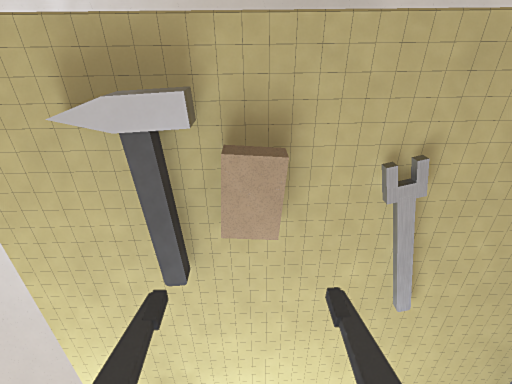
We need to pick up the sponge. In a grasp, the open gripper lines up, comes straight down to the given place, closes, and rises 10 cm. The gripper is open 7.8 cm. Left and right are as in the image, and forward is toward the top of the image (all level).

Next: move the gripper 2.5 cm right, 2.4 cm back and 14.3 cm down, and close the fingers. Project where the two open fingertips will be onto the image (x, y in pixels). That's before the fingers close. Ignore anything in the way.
[233, 195] and [310, 195]

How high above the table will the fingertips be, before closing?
1.5 cm

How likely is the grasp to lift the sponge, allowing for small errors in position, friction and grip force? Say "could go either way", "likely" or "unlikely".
unlikely

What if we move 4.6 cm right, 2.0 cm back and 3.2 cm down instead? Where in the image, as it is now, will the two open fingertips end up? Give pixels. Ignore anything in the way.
[258, 273] and [379, 272]

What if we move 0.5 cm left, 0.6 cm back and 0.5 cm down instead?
[161, 296] and [311, 294]

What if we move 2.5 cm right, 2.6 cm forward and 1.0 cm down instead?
[218, 237] and [378, 236]

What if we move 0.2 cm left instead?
[162, 294] and [320, 292]

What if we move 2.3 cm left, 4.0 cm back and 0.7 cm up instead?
[133, 357] and [278, 354]

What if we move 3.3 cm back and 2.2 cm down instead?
[185, 302] and [310, 300]

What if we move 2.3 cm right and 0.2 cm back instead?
[214, 295] and [369, 293]
